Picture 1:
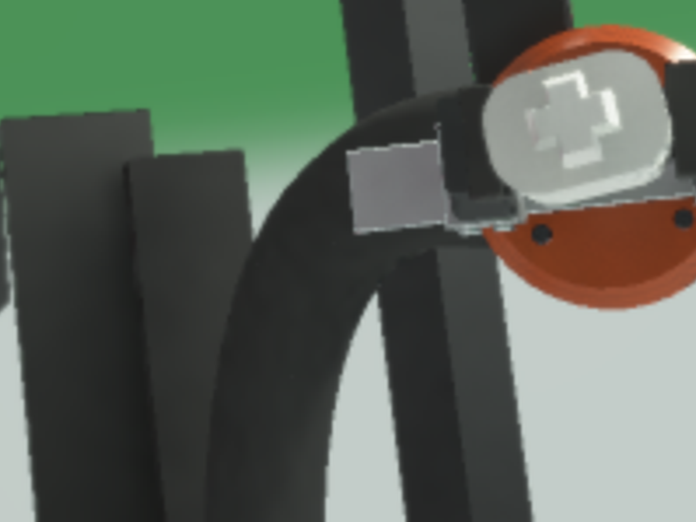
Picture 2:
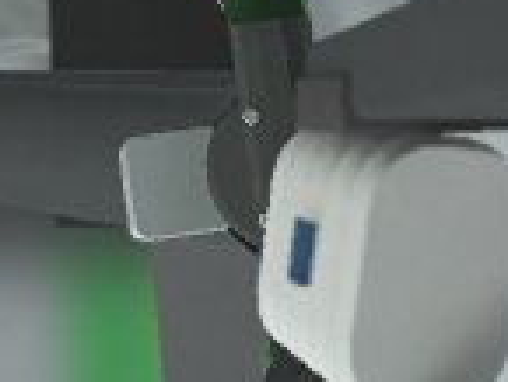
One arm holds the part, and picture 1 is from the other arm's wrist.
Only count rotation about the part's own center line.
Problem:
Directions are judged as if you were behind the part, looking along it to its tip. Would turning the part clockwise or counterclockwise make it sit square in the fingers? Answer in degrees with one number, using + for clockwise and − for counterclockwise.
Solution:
-7
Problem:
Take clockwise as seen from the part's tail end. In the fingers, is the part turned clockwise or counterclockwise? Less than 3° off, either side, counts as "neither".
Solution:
Clockwise
